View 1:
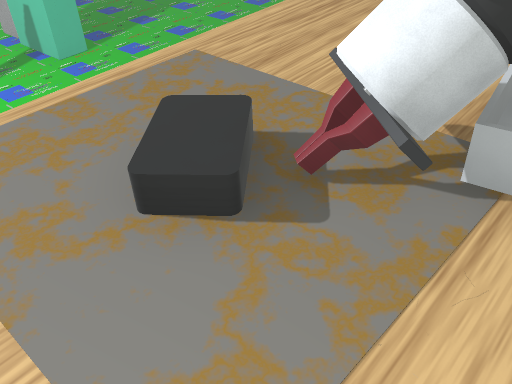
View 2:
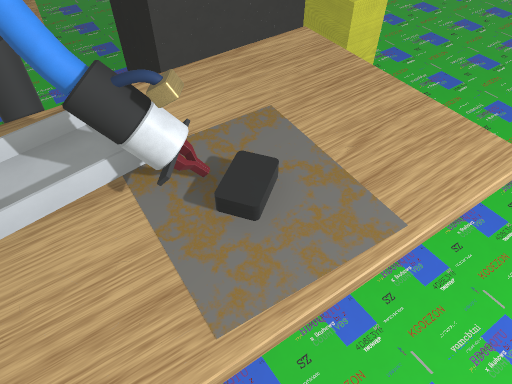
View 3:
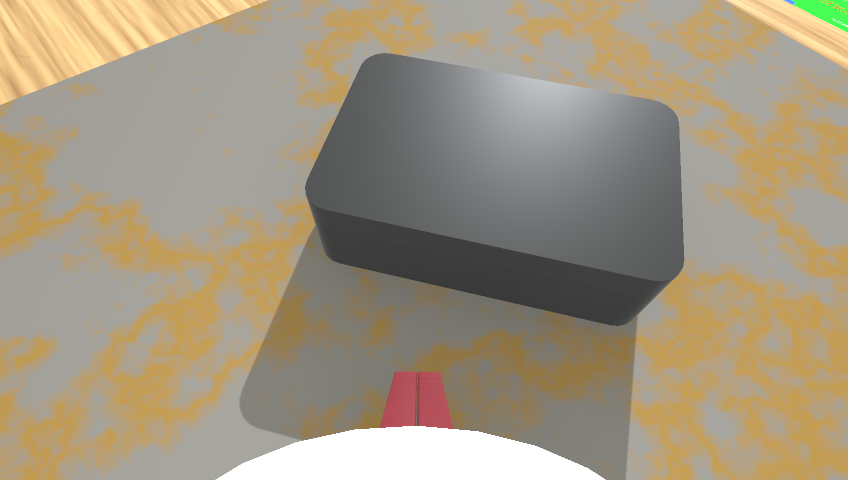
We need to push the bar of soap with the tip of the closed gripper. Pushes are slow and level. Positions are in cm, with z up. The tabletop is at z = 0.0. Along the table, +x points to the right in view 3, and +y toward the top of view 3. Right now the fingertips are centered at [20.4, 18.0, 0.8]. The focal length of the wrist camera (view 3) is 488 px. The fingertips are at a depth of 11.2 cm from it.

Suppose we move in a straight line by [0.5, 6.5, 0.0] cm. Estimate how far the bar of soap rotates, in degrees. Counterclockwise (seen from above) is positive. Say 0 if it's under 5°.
-28
